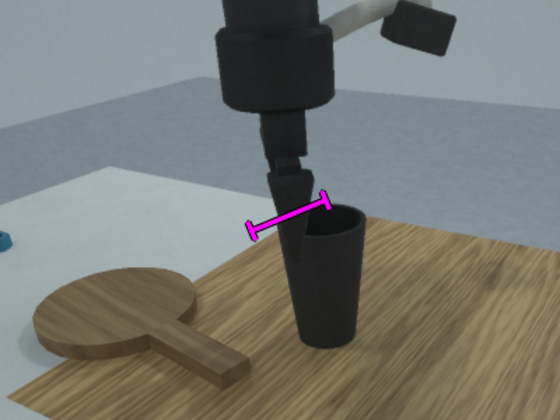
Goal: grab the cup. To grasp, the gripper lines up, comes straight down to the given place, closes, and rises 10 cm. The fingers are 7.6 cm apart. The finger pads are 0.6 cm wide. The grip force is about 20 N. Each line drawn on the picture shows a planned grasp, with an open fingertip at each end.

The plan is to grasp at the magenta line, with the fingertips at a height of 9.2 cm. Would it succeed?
No
